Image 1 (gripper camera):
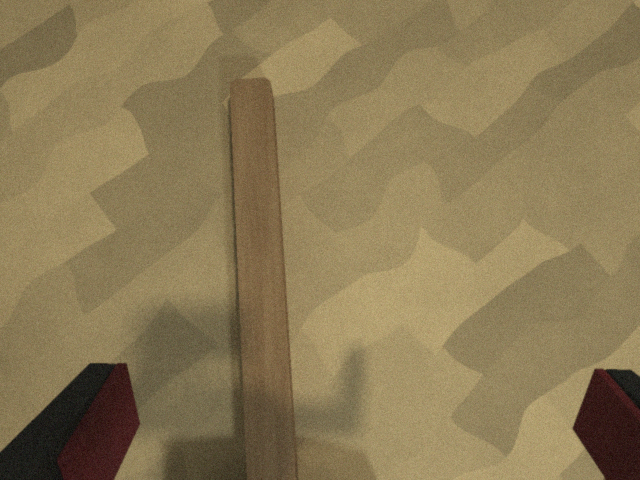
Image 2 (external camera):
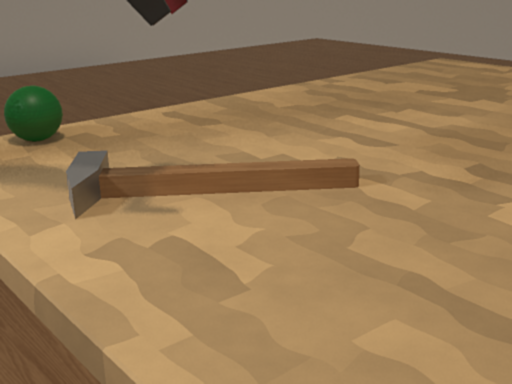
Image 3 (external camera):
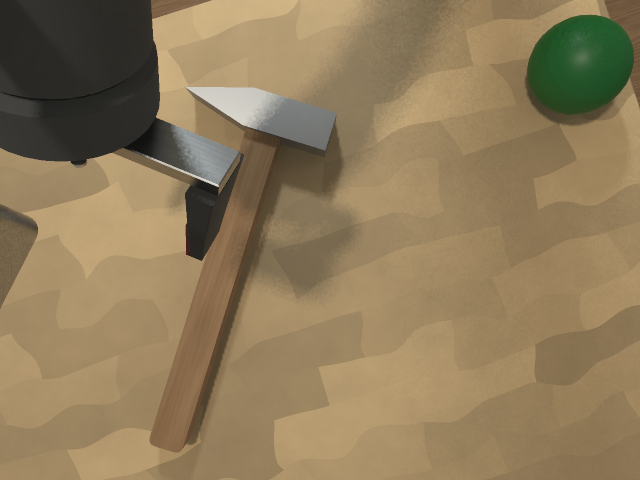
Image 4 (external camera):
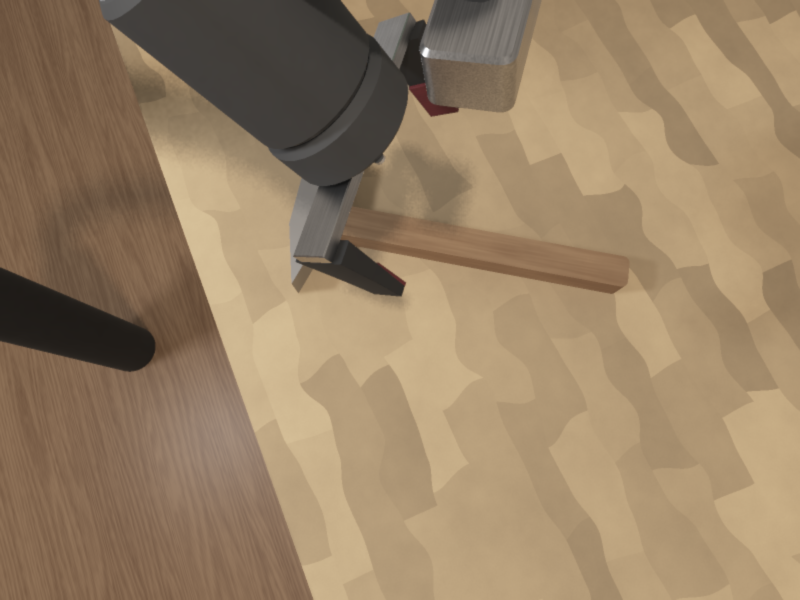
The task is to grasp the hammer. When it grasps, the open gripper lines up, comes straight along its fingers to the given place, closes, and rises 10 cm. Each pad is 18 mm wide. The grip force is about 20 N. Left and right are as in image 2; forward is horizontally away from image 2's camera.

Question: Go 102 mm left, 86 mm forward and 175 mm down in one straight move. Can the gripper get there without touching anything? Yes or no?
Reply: No
